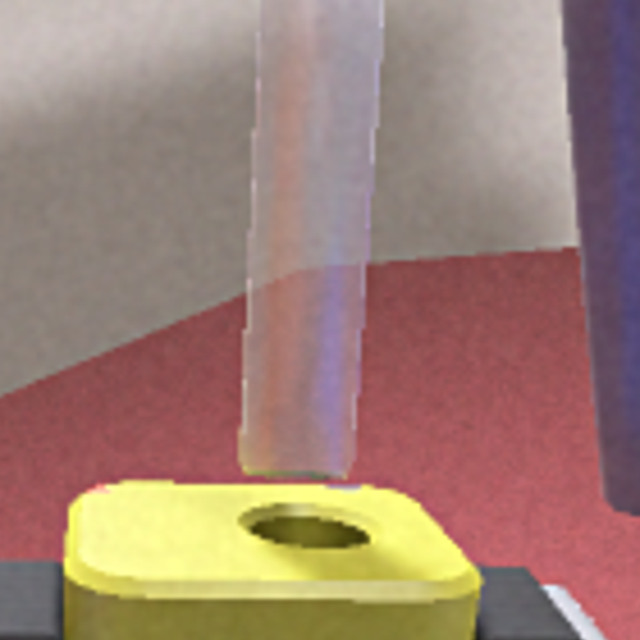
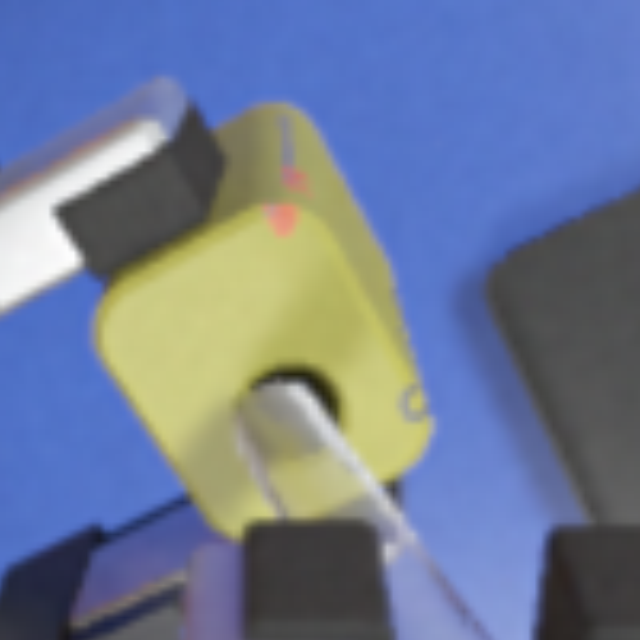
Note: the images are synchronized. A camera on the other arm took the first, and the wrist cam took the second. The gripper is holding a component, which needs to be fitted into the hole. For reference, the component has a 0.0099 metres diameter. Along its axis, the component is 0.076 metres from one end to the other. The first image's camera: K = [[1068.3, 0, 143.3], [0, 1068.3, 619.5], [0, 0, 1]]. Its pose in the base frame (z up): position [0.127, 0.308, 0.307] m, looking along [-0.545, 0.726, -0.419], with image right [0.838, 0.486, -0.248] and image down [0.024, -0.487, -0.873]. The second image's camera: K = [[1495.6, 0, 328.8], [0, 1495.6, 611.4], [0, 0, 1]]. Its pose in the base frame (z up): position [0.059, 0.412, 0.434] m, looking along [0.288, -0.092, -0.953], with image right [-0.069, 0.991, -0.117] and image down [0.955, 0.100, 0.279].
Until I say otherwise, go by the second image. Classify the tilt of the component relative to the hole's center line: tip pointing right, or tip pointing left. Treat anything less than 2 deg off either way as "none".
Left
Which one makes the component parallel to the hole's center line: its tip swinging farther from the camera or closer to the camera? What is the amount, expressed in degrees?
Closer, 5 deg
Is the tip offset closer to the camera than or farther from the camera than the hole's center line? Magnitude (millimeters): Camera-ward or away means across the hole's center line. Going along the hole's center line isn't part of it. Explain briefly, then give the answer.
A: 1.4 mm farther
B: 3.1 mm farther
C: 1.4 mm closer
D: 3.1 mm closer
The second image: tip at (276, 424), hole at (290, 417)
The first image: tip at (295, 474), hole at (309, 524)
Let g be the gap along the axis, d the offset away from the second image's camera, and s the offset to the right in the second image
s ≈ -1.7 mm
In the second image it looks 0.6 mm out along the axis: 0.38 g + 0.93 d + 0.01 s = 0.6
In the first image it looks 4.3 mm out along the axis: 0.95 g - 0.08 d + 0.29 s = 4.3
Solving: g = 4.9 mm, d = -1.4 mm
Final answer: C
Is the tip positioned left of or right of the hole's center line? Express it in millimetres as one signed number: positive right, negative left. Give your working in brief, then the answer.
Tip at (276, 424), hole at (290, 417)
Gap along the axis ≈ 4.9 mm
Pushed straight in, it lands at (275, 407)
Its miss has a component of 14.9 px left
Scale that way ≈ 8.99 px/mm
Offset = 14.9 / 8.99 = 1.7 mm
Final answer: -1.7
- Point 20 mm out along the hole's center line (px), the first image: (330, 295)
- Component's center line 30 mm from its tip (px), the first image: (316, 107)
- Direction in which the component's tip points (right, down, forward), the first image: [-0.03, 0.98, 0.21]
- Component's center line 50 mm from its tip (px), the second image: (392, 610)
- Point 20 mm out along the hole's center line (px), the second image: (294, 493)
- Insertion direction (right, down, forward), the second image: [-0.04, -0.49, 0.87]
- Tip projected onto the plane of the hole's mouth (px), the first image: (290, 527)
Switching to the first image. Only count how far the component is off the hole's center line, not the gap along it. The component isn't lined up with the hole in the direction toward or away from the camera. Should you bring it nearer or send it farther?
Farther
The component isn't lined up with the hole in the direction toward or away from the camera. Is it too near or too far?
Too near
